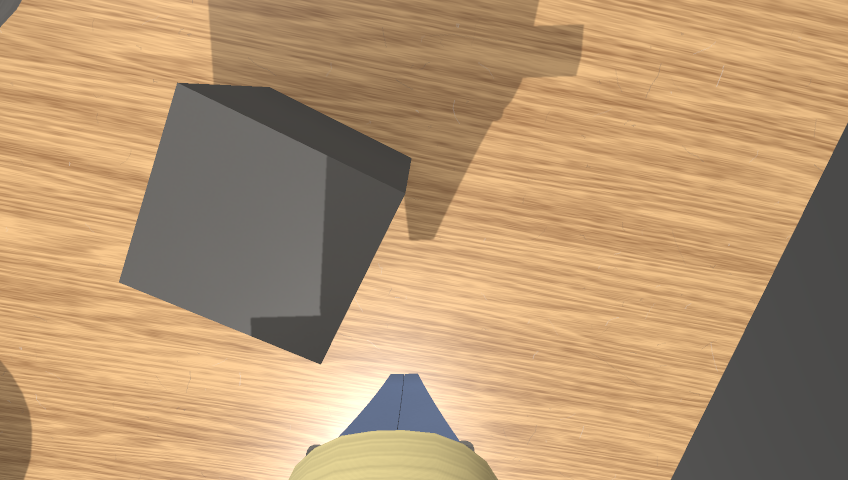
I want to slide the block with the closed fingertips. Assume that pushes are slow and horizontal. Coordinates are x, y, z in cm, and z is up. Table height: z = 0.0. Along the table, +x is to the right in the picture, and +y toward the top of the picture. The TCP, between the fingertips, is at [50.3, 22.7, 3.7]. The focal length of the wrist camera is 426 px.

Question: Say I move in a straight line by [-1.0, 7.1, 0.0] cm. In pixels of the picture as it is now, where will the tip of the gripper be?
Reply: [370, 191]

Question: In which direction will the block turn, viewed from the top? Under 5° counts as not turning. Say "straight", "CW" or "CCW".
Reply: CCW

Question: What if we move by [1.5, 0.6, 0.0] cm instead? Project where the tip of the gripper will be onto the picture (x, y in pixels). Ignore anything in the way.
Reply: [443, 364]

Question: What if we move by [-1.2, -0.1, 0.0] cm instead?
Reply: [372, 380]

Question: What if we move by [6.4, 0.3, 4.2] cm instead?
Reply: [627, 464]

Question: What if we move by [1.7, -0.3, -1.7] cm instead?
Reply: [448, 358]
